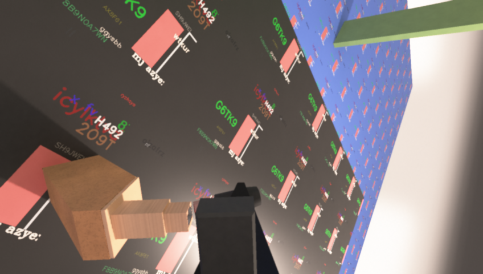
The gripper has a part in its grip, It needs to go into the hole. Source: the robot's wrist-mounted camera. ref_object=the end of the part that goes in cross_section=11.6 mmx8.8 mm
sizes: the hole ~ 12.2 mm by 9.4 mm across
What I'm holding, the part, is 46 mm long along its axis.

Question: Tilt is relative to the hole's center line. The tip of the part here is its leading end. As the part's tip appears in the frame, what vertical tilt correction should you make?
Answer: Tip tilted up
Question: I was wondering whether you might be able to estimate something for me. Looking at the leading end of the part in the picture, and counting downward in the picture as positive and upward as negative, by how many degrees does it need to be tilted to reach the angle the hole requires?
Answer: -11°
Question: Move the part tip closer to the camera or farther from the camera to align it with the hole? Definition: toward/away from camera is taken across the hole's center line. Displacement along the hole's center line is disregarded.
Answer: Farther
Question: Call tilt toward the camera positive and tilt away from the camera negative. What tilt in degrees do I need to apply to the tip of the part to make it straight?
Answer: -8°
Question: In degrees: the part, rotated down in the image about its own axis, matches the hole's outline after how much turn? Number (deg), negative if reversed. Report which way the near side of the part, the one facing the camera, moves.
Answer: 0
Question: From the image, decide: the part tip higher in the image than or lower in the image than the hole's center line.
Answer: Higher
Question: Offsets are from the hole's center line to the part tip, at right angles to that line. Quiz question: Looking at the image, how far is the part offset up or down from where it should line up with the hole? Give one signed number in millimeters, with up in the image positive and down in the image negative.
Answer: +4 mm
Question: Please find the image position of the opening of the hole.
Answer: [189, 216]
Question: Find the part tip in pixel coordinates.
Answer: [194, 210]
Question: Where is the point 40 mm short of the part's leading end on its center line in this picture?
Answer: [250, 197]
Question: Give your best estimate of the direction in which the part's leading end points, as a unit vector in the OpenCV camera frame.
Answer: [-0.97, 0.18, -0.19]
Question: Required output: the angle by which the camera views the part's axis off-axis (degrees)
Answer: 87°
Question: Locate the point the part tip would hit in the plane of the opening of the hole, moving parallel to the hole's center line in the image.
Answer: [186, 210]
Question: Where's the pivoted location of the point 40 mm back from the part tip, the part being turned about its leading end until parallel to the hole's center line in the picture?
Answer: [252, 207]
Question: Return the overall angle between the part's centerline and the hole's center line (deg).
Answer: 13°
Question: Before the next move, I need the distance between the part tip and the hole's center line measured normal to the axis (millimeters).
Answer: 11 mm
